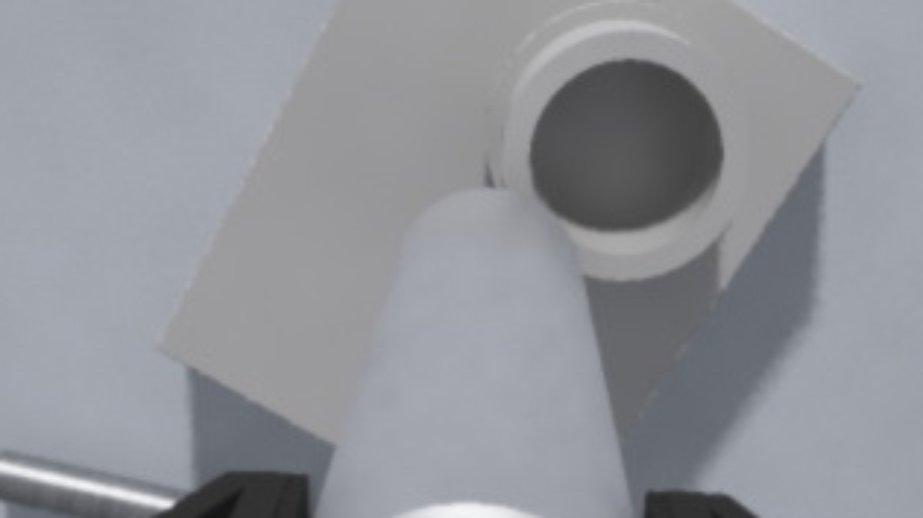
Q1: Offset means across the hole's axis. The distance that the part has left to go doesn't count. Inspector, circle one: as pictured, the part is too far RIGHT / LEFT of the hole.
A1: Left
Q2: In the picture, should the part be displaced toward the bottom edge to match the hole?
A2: No
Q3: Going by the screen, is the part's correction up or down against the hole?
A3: The correction is up on the screen.
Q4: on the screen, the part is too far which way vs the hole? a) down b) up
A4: a
